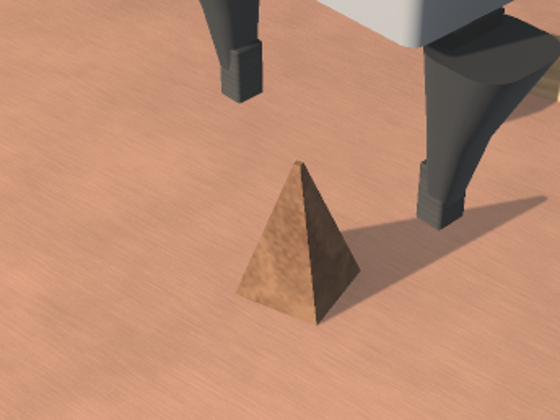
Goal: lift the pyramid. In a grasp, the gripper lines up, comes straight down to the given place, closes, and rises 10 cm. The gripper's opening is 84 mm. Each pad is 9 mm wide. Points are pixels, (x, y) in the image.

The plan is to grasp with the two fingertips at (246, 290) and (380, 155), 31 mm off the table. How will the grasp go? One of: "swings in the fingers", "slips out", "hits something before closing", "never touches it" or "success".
success
